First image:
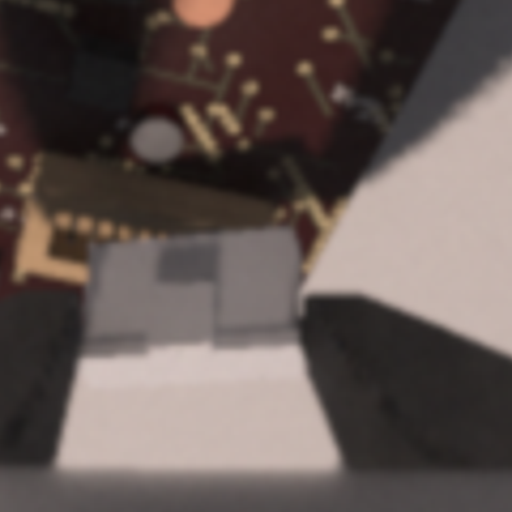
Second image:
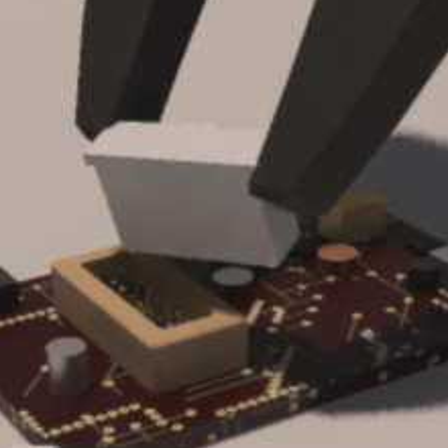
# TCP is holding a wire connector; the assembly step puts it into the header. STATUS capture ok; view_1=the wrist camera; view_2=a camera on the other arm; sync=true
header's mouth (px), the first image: (144,255)
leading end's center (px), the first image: (194,251)
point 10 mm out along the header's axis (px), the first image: (142,307)
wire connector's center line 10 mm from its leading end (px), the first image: (191,318)
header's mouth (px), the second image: (144,288)
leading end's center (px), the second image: (210,243)
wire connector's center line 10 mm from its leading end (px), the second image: (193,185)
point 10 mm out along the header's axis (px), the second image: (139,226)
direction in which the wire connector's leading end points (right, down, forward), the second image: [0.20, 0.72, 0.66]
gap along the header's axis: 7 mm
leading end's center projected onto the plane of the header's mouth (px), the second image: (211,284)
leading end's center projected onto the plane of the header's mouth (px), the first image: (194,216)
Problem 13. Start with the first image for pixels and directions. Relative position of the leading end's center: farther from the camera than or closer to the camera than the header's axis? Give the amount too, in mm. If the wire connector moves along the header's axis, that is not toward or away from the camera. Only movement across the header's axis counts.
8 mm closer
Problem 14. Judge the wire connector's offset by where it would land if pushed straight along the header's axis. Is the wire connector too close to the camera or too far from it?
Too close
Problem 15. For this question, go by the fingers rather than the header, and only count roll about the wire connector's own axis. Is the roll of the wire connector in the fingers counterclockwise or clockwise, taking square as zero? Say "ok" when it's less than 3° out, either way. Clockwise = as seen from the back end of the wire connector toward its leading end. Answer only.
counterclockwise
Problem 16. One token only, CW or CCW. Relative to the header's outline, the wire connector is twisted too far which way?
CCW
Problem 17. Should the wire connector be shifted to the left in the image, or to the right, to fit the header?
It should be shifted to the left.
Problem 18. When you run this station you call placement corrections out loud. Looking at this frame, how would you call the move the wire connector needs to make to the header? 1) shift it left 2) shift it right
1
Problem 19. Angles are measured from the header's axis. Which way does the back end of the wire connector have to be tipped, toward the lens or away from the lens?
Toward the lens
